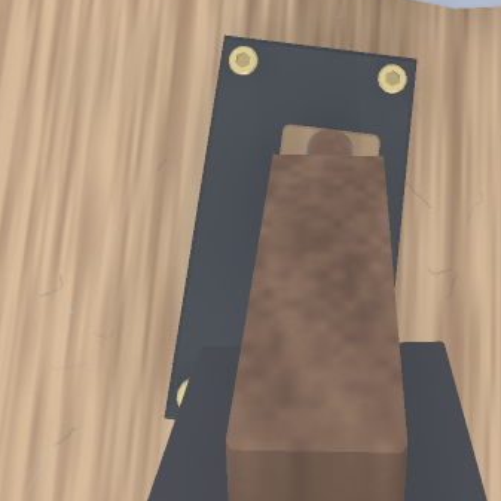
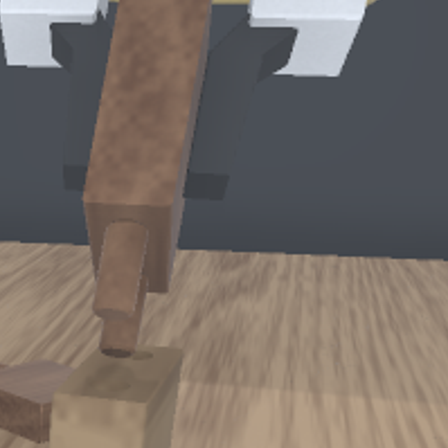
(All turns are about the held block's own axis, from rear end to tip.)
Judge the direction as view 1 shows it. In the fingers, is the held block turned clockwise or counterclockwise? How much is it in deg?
2.9 deg clockwise
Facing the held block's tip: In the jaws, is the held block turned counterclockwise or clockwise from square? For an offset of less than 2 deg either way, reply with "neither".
counterclockwise
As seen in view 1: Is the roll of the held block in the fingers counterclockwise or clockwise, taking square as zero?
clockwise
